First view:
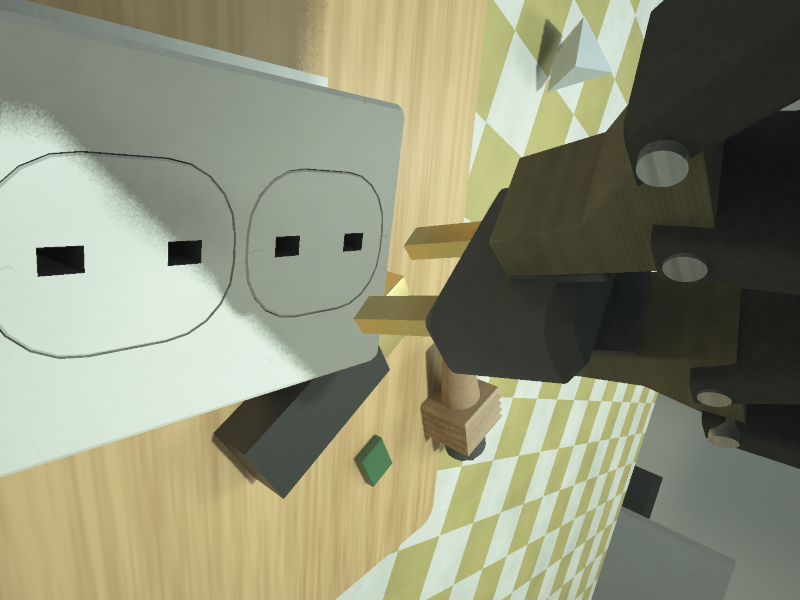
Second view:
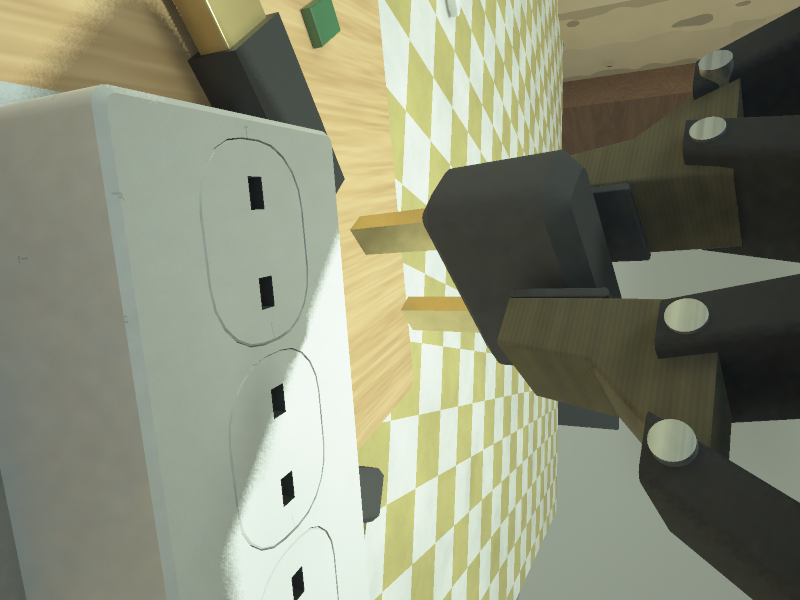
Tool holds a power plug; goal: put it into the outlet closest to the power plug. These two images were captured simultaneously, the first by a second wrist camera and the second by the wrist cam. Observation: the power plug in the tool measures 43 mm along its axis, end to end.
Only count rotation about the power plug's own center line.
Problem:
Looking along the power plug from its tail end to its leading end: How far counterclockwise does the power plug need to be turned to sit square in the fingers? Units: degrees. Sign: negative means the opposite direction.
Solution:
+10
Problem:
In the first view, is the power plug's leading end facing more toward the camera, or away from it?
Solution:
Away
